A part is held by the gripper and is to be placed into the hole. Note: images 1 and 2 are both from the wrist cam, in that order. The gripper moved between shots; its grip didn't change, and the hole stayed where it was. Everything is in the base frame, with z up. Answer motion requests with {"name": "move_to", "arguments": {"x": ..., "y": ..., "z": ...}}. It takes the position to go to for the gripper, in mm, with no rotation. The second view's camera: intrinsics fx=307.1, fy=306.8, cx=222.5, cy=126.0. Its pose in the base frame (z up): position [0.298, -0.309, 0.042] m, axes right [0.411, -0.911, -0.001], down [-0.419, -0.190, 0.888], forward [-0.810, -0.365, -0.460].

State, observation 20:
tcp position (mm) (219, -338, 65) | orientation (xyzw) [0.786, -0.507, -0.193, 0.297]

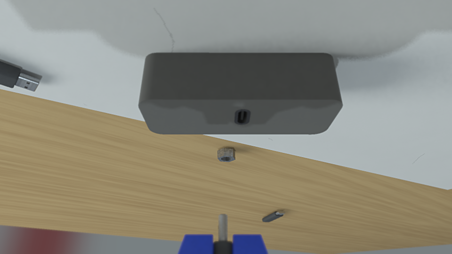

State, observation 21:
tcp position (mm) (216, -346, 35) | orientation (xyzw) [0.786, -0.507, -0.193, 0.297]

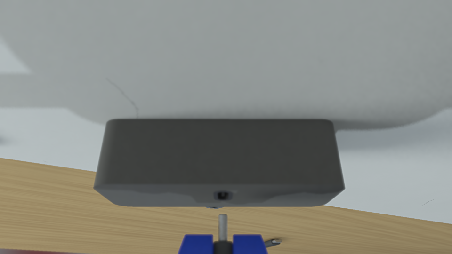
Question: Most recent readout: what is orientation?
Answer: [0.786, -0.507, -0.193, 0.297]
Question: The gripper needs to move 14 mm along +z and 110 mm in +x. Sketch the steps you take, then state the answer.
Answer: Now at (216, -346, 35)
Move by (110, 0, 14)
x: 216 + 110 = 326
y: -346 + 0 = -346
z: 35 + 14 = 49
So: {"name": "move_to", "arguments": {"x": 326, "y": -346, "z": 49}}
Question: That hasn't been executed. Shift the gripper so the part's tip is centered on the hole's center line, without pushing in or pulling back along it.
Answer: {"name": "move_to", "arguments": {"x": 216, "y": -346, "z": 35}}
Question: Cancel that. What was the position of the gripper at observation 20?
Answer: (219, -338, 65)
